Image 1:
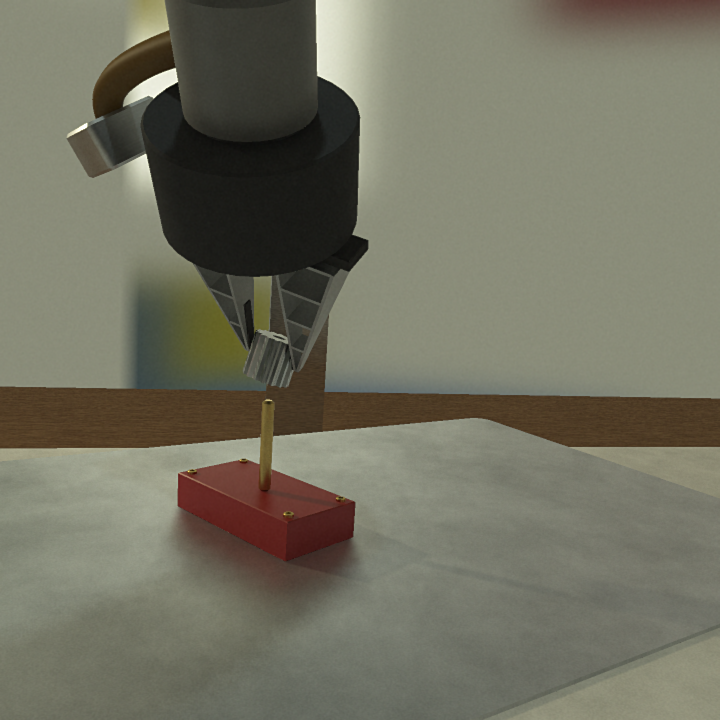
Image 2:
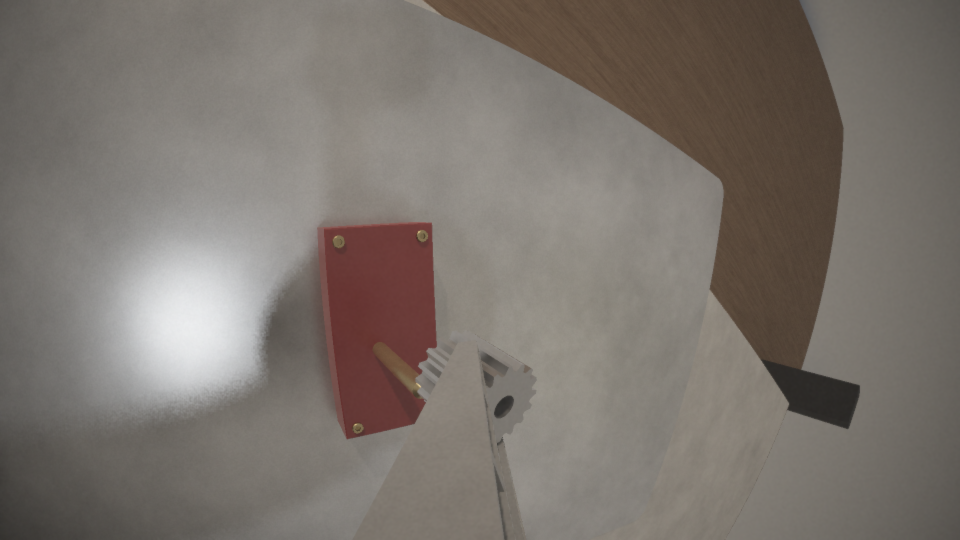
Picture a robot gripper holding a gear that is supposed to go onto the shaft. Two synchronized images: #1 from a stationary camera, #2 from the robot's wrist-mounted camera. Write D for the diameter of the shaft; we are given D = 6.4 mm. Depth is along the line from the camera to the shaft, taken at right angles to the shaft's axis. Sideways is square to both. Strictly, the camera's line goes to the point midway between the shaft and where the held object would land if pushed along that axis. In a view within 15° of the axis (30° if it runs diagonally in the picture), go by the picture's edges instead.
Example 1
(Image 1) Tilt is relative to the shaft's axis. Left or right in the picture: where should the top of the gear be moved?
Left
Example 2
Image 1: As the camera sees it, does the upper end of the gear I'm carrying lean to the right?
Yes
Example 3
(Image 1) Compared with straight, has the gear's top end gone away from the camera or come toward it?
Toward
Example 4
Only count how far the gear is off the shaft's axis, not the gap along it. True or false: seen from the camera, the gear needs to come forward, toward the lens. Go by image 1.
True
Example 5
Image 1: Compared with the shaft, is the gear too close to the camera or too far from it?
Too far
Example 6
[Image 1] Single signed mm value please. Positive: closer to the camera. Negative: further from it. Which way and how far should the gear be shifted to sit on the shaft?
11
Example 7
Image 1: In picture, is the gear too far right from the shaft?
No
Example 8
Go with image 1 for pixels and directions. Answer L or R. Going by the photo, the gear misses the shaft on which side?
L
